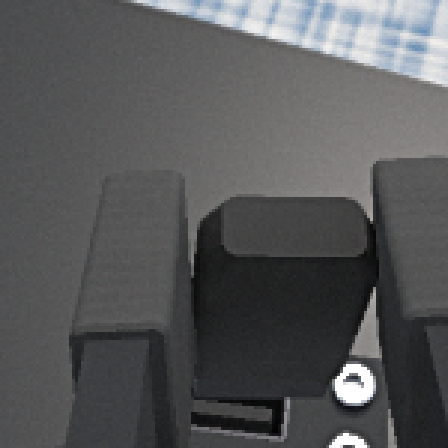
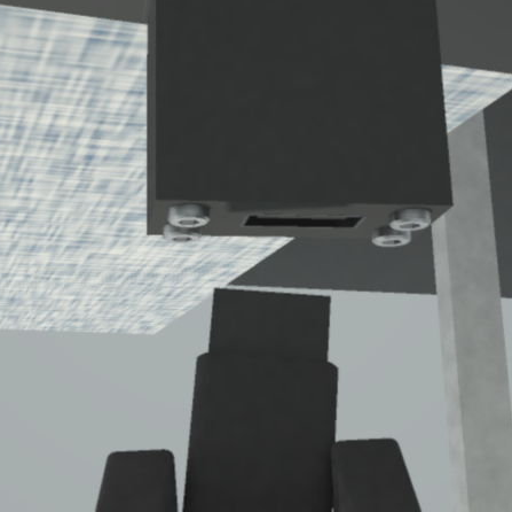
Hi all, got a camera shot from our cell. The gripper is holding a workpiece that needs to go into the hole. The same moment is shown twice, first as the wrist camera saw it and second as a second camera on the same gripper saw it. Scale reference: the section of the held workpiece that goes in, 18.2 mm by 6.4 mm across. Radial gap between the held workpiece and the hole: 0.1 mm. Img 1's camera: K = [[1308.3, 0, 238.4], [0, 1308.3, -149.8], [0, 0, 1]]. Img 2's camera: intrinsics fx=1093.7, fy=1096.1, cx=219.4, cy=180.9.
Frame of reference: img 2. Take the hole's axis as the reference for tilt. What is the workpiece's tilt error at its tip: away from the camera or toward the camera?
The tip is off by 5° away from the camera.

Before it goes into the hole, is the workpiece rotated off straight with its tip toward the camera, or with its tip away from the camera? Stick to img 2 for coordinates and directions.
It's rotated with its tip away from the camera.

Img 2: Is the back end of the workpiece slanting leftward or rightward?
It slants leftward.

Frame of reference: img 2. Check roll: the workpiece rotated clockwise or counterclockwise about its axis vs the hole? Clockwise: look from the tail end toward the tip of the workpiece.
counterclockwise

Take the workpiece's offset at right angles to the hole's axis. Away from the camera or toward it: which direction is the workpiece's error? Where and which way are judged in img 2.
Toward the camera.

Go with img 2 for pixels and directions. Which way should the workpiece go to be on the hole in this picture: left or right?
right

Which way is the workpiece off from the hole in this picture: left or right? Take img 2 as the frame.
left
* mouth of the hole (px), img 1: [222, 407]
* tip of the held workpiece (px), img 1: [257, 376]
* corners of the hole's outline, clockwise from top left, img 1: [165, 377], [286, 393], [281, 437], [157, 421]
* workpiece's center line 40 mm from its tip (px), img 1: [288, 250]
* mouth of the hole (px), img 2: [302, 221]
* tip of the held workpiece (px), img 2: [272, 297]
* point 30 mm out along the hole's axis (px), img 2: [310, 410]
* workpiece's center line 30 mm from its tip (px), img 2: [258, 493]
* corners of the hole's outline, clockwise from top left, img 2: [249, 214], [363, 216], [352, 227], [243, 225]
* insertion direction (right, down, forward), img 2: [-0.02, -0.95, 0.30]
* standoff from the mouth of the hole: 12.6 mm
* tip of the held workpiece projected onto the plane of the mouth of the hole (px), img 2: [269, 219]
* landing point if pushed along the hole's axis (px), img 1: [258, 415]
